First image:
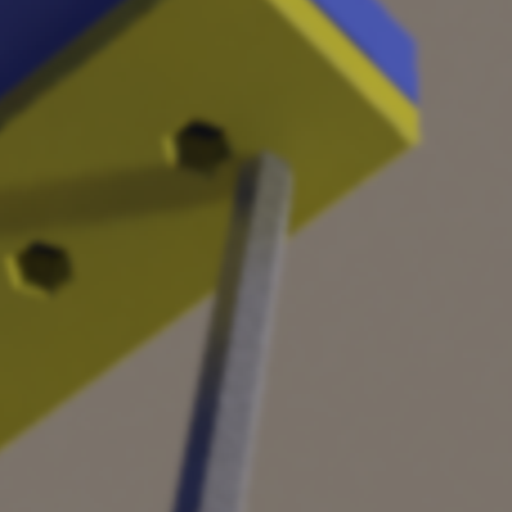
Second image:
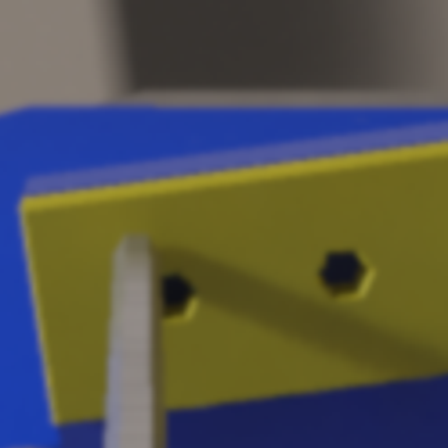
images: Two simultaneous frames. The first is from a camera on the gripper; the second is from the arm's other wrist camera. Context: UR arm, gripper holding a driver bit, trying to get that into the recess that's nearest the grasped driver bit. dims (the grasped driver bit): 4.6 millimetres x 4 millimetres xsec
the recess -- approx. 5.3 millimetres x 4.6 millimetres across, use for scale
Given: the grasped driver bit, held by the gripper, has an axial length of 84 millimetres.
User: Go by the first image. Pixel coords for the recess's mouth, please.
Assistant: (199,148)
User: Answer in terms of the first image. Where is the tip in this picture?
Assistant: (266,174)
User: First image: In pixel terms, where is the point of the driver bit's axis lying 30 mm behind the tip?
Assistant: (226,404)
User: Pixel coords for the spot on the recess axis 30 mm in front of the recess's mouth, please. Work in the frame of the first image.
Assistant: (171,409)
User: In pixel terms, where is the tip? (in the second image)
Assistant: (137,253)
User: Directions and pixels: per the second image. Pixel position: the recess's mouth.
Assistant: (170,297)
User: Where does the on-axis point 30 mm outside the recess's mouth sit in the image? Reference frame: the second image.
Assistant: (178,390)
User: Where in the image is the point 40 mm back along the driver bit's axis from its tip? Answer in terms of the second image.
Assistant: (136,425)
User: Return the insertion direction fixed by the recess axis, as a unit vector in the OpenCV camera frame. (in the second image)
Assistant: [0.00, -0.20, 0.98]
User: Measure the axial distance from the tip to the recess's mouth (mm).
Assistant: 0.3 mm
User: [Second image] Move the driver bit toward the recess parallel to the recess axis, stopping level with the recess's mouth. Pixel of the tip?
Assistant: (137,252)
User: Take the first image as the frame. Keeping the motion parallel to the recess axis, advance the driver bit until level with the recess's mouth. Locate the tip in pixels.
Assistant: (266,171)
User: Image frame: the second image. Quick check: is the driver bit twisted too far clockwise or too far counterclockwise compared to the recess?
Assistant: clockwise
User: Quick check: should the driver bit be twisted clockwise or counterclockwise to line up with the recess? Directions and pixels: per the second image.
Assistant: counterclockwise
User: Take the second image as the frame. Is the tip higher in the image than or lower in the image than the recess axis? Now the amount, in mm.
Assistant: Higher, 4.8 mm
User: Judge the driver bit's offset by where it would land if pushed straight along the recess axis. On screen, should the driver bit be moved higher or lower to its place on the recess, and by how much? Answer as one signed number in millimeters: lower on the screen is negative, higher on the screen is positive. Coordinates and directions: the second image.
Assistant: -4.8 mm
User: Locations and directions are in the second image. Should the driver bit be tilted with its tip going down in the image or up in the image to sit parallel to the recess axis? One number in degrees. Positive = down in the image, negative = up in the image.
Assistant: 6
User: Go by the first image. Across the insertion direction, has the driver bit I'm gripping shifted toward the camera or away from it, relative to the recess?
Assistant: It has shifted away from the camera.
